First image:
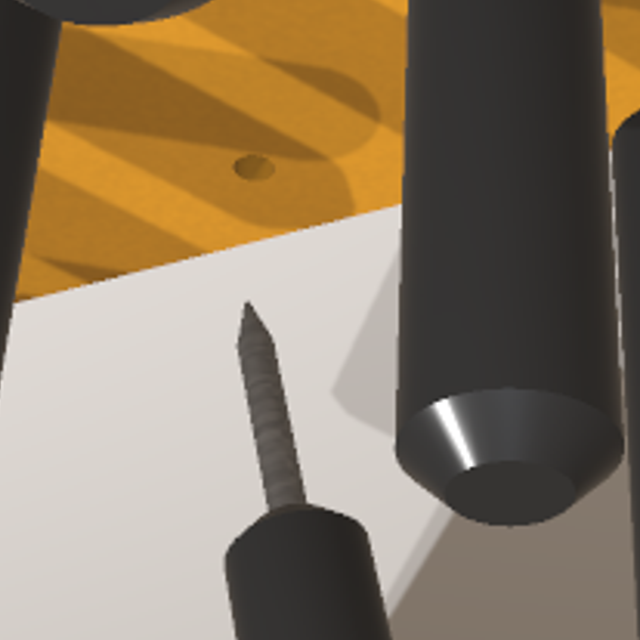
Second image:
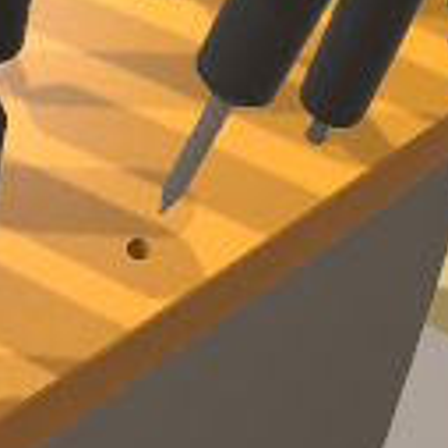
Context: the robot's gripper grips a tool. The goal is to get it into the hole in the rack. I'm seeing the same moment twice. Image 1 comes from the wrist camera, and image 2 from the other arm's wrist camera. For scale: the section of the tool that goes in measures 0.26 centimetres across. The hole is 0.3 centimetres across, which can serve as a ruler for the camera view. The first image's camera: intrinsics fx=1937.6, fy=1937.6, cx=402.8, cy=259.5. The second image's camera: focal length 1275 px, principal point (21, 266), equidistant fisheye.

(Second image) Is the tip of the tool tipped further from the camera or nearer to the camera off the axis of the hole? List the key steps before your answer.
If it were straight, the tool would be seen about 36° from end-on
It's seen about 48° from end-on
Its back end leans 48 - 36 = 12° further from the camera, so its tip points nearer to the camera
=> nearer

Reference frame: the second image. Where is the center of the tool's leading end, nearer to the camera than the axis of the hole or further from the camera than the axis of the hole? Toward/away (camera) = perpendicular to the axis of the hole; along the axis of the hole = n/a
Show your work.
The second image: tip at (161, 212), hole at (138, 249)
The first image: tip at (247, 303), hole at (254, 168)
Let g be the gap along the axis, d the offset away from the second image's camera, and s the offset to the right in the second image
s ≈ 1.1 mm
In the second image it looks 4.8 mm out along the axis: 0.55 g + 0.83 d - 0.01 s = 4.8
In the first image it looks 9.4 mm out along the axis: 0.78 g - 0.56 d + 0.28 s = 9.4
Solving: g = 10.7 mm, d = -1.3 mm
=> nearer

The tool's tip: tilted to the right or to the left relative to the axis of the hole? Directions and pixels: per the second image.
left
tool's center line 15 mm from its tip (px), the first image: (280, 473)
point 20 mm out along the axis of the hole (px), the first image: (233, 402)
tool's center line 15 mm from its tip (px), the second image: (212, 119)
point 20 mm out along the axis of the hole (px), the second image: (172, 151)
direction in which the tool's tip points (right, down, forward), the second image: [-0.29, 0.62, 0.73]
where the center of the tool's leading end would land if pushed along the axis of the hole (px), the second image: (143, 261)
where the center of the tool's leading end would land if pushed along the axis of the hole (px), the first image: (257, 183)
